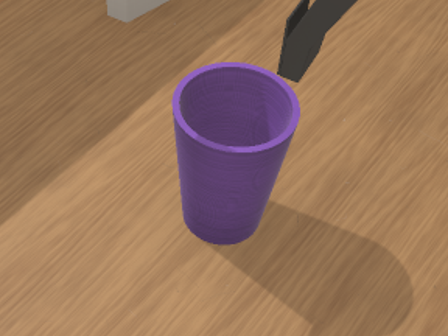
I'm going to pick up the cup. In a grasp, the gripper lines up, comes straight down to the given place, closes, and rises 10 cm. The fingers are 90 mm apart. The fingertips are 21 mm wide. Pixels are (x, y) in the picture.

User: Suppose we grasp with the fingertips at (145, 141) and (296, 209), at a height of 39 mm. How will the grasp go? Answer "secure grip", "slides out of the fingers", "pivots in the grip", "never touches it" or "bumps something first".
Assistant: secure grip
